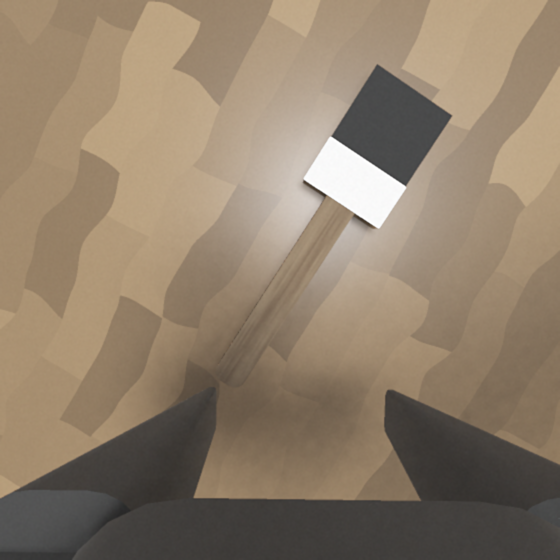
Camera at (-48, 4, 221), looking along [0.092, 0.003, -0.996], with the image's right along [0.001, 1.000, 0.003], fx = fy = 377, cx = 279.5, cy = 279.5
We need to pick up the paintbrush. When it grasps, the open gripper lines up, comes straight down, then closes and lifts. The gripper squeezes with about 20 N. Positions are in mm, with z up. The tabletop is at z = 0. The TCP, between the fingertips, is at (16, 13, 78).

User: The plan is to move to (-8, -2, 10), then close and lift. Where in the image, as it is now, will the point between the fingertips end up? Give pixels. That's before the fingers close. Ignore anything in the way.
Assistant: (266, 316)

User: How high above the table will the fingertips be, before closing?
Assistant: 10 mm

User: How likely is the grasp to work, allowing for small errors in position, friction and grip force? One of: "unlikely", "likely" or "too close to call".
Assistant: too close to call

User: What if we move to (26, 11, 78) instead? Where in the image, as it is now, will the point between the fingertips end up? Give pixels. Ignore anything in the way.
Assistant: (294, 432)

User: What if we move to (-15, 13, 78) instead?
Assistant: (300, 329)
